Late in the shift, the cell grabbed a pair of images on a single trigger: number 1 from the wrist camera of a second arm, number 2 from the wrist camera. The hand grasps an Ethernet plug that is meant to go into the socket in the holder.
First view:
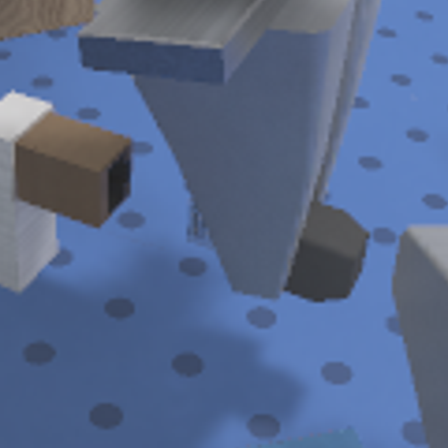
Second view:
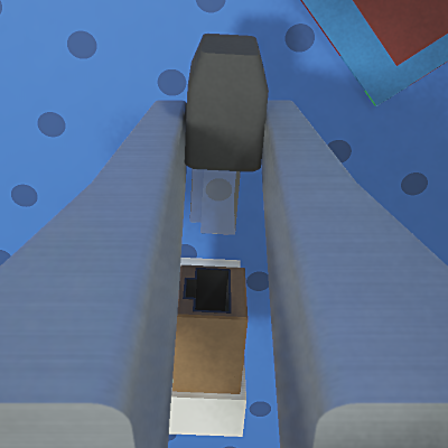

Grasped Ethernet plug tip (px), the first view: (194, 210)
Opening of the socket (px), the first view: (116, 183)
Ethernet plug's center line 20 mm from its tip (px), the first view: (283, 240)
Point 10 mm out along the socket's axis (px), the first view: (157, 198)
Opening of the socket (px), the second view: (212, 289)
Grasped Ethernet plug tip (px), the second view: (217, 216)
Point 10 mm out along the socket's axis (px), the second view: (215, 251)
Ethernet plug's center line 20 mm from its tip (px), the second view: (224, 126)
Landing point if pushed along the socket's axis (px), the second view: (212, 289)
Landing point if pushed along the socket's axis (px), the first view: (116, 184)
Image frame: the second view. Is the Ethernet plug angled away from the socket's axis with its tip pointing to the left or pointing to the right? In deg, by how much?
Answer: 0.1° right
